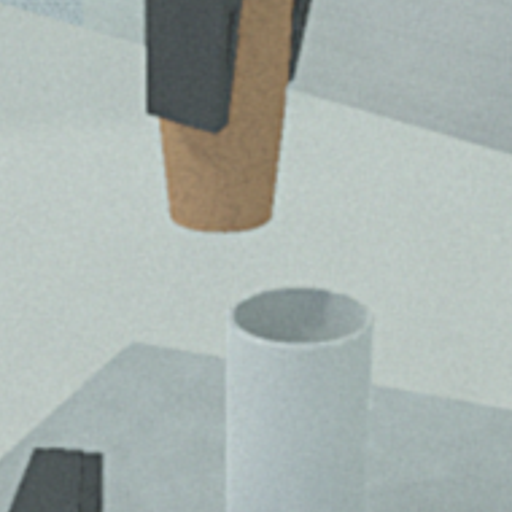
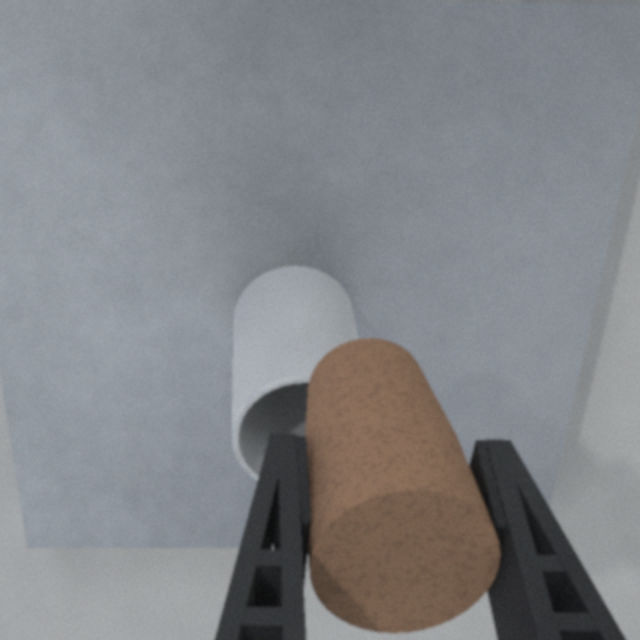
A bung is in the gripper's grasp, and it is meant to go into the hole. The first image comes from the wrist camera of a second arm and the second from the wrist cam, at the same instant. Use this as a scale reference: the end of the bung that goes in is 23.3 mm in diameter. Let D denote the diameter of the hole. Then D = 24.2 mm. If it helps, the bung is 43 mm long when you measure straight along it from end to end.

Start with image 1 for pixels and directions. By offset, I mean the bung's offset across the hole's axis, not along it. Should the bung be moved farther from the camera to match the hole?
No
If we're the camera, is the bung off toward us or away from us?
away from us
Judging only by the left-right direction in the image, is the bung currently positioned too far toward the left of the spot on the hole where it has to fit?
Yes
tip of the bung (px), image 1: (221, 215)
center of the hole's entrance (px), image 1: (299, 315)
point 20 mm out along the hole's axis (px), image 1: (301, 210)
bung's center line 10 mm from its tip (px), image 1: (221, 163)
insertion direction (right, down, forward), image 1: [0.00, 0.88, 0.47]
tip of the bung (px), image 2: (365, 388)
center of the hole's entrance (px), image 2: (303, 438)
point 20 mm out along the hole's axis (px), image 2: (309, 506)
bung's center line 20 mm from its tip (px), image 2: (381, 460)
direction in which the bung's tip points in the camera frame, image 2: [-0.04, -0.57, 0.82]
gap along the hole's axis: 13 mm
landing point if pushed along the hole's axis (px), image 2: (358, 348)
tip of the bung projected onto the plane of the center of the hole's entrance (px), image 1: (221, 281)
